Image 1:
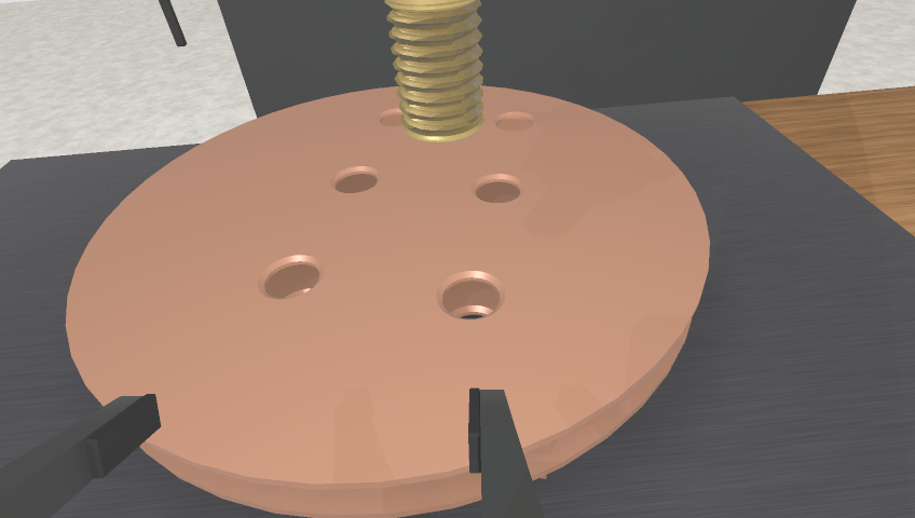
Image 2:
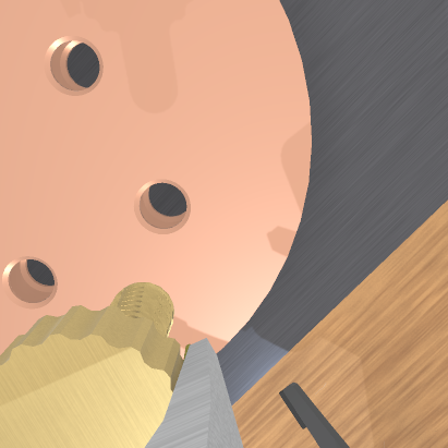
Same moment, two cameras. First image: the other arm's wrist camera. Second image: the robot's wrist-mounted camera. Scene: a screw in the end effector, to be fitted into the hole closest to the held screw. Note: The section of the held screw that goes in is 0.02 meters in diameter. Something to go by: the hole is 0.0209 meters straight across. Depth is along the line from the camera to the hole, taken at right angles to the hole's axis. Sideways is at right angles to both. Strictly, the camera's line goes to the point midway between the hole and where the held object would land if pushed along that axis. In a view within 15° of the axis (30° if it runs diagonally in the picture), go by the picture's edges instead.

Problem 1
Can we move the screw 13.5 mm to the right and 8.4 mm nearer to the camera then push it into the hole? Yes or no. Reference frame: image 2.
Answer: No. That move goes the wrong way. Move the screw 13.5 mm to the left and 8.4 mm nearer to the camera. Then slide it straight in.
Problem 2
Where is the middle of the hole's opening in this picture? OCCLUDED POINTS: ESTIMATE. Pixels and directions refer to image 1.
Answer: [470, 294]
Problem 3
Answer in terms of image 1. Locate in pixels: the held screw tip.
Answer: [443, 125]
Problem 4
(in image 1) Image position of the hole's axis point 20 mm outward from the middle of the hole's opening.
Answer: [468, 251]
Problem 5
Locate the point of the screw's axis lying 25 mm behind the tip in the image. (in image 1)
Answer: [433, 13]
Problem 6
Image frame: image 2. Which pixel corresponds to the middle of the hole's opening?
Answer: [162, 207]
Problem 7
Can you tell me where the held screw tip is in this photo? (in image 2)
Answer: [144, 310]
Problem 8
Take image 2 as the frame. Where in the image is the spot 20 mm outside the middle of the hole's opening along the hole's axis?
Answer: [153, 219]
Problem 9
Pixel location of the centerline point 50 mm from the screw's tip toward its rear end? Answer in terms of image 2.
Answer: [97, 405]
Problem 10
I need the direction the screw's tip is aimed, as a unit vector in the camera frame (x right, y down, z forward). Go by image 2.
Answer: [0.01, -0.17, 0.98]
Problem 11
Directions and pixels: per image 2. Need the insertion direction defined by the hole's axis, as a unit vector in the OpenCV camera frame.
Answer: [0.01, -0.17, 0.98]
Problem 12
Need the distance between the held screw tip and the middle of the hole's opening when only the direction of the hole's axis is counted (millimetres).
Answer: 72.4 mm
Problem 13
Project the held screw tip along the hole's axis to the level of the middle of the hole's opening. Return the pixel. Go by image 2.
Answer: [179, 238]
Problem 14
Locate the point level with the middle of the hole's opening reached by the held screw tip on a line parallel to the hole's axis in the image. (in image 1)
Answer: [459, 327]
